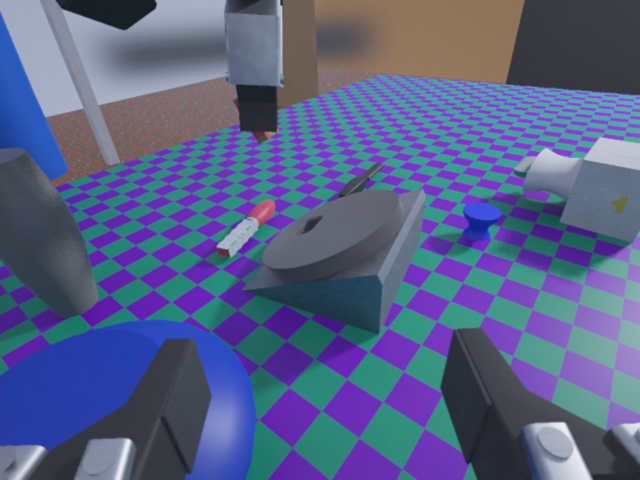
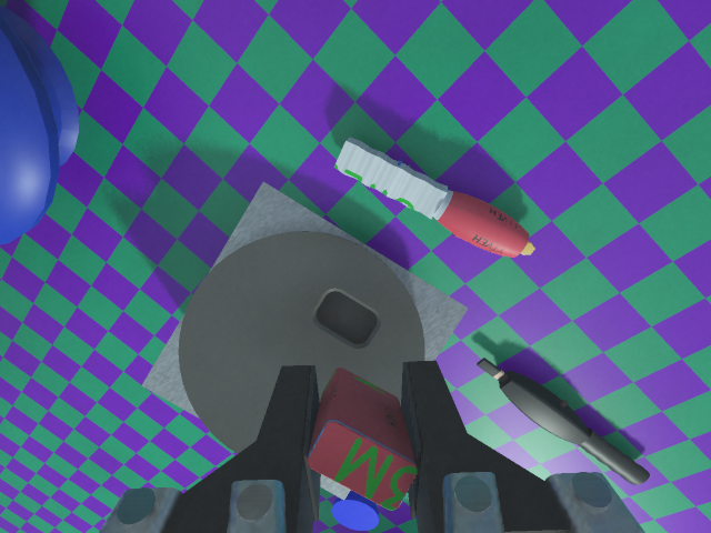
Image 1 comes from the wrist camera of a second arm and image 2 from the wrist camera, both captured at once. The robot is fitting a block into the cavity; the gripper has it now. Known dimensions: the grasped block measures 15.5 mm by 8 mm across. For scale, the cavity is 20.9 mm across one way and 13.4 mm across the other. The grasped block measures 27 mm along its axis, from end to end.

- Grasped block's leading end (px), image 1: (269, 137)
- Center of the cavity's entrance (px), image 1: (308, 225)
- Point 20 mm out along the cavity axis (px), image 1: (293, 197)
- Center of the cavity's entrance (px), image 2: (346, 318)
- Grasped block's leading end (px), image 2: (360, 398)
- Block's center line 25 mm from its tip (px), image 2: (362, 460)
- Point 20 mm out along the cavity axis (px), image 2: (347, 334)
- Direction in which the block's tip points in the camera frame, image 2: [0.00, -0.03, 1.00]
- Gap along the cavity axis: 58.1 mm
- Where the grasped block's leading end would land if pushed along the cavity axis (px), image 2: (354, 327)
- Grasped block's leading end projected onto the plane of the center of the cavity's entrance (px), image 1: (312, 222)
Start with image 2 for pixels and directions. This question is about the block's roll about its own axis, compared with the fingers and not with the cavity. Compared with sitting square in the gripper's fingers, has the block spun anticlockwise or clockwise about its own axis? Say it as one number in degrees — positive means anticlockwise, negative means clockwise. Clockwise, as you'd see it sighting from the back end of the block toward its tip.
-31
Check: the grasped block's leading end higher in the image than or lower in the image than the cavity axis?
Lower
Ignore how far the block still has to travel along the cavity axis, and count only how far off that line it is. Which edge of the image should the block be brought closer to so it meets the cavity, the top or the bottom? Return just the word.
top
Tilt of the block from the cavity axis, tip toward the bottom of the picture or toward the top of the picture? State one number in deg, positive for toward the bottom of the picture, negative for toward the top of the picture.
+3
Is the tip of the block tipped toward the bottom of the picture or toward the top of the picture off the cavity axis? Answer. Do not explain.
Down
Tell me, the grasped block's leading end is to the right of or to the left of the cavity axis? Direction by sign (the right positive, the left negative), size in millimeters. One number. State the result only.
+2.7
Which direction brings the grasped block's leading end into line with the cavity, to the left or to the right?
Left
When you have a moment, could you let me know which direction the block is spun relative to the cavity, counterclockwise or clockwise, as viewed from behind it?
Counterclockwise
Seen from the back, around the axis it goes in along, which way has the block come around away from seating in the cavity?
Counterclockwise
